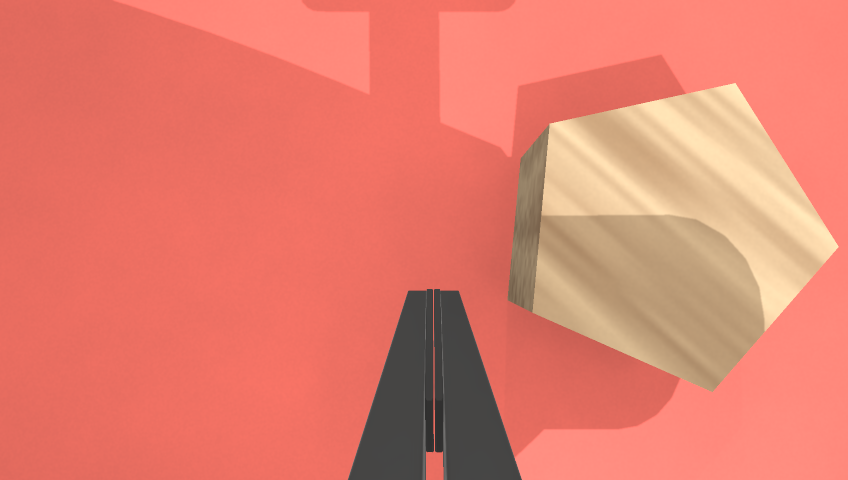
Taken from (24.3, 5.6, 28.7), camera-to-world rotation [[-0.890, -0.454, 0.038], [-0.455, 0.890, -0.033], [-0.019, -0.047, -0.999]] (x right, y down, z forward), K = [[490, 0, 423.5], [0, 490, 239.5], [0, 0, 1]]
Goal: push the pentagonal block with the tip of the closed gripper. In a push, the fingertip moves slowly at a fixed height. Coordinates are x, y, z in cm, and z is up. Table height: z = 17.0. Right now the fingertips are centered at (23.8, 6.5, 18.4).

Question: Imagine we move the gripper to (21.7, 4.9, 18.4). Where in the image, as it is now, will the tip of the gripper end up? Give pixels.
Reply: (559, 291)

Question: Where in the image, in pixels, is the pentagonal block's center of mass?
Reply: (638, 235)

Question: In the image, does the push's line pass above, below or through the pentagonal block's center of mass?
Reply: Below it

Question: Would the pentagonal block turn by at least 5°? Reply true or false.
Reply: true
